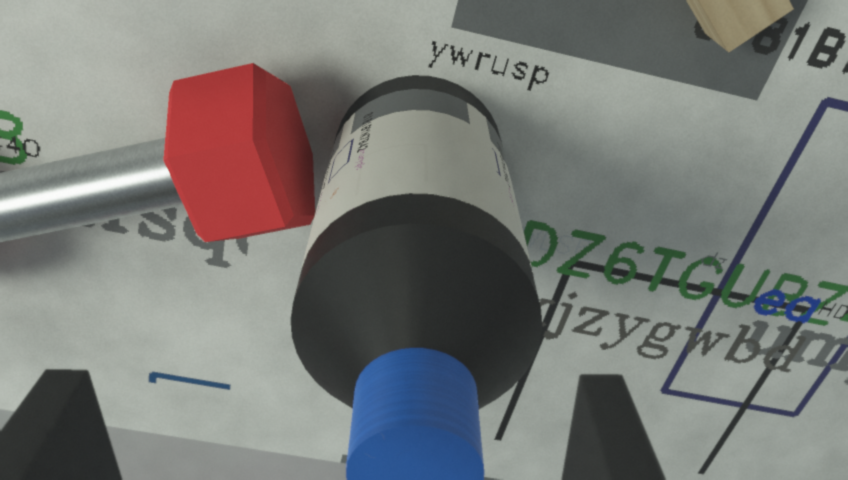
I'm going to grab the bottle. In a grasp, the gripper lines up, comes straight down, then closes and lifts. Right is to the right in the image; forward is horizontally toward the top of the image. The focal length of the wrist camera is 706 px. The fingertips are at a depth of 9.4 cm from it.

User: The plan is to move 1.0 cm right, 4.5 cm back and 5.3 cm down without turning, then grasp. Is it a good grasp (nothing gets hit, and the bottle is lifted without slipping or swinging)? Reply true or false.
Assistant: true

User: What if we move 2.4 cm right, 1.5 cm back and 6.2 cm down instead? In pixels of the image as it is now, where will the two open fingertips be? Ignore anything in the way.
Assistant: (340, 265) and (619, 268)

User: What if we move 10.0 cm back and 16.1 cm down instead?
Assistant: (318, 303) and (470, 304)

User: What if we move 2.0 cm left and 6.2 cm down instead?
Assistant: (122, 205) and (418, 208)

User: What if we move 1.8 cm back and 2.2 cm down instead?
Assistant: (181, 406) and (534, 409)
